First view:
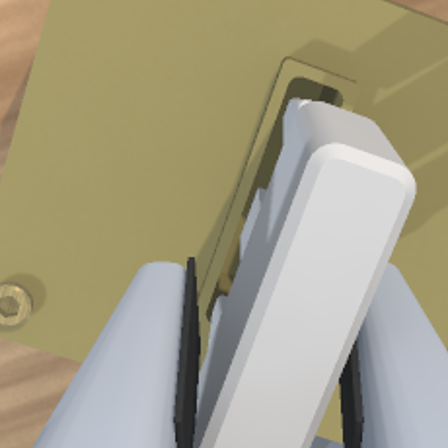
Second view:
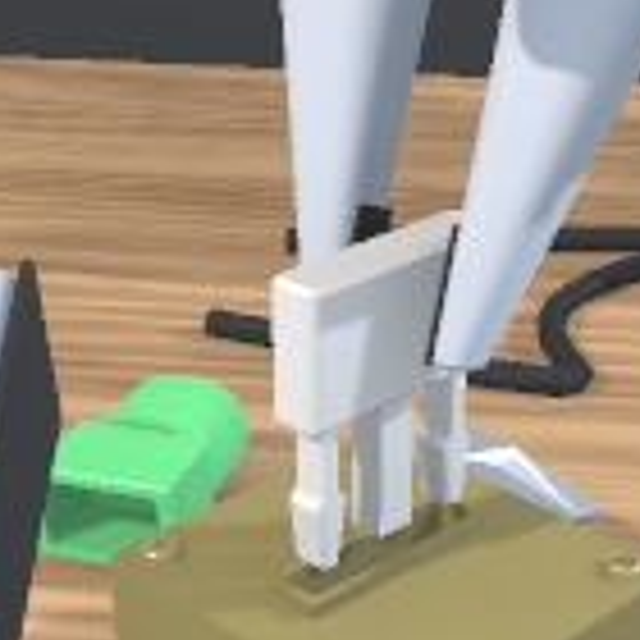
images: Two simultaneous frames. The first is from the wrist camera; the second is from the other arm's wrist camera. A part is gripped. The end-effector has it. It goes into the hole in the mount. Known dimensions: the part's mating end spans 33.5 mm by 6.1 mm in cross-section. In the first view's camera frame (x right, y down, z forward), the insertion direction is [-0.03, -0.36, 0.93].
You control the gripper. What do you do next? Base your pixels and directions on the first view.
It's lined up and straight, so guide it straight in.
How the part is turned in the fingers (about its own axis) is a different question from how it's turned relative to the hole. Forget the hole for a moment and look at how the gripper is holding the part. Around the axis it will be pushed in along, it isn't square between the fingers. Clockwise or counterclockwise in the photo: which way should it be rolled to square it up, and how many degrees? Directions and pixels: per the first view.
counterclockwise, 20 degrees
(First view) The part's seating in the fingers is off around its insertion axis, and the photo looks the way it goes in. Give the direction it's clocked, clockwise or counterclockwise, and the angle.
clockwise, 20°
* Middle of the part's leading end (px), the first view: (272, 218)
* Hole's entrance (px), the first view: (272, 211)
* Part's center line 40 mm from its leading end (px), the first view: (286, 338)
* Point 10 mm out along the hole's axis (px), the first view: (275, 232)
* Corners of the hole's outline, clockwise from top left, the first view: (292, 73), (346, 92), (253, 337), (202, 320)
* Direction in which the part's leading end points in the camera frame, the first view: [-0.03, -0.36, 0.93]
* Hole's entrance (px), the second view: (380, 544)
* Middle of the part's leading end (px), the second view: (381, 525)
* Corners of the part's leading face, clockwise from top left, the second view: (295, 554), (434, 483), (462, 497), (323, 570)
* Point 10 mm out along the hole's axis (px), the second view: (381, 487)
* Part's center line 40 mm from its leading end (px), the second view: (384, 285)
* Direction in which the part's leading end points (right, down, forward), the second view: [-0.02, 0.90, 0.44]
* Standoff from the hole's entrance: 3.4 mm
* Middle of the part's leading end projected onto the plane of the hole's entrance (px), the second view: (381, 544)
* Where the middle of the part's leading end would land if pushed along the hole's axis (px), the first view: (271, 211)
